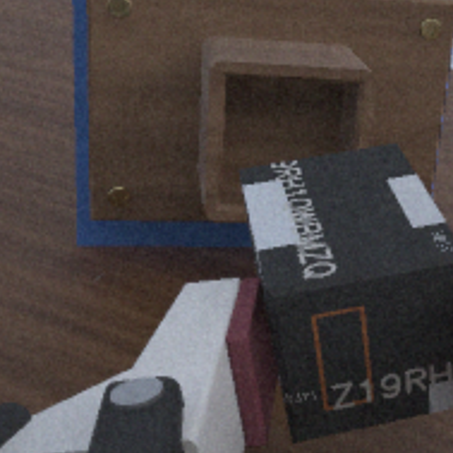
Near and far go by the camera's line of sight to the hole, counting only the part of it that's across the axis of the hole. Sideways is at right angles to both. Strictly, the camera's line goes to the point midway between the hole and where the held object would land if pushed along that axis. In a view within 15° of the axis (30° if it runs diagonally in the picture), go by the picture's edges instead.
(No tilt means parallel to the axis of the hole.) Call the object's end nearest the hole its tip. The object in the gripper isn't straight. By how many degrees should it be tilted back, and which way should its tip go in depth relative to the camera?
5°, tip away from the camera
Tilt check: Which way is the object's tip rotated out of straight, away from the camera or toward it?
The tip is rotated 5° toward the camera.
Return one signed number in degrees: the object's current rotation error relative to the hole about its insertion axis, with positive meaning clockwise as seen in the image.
-12
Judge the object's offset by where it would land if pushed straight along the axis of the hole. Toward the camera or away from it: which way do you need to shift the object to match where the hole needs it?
Toward
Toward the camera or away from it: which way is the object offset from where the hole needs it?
Away
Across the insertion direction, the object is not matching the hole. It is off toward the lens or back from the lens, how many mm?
Back from the lens, 2.0 mm.
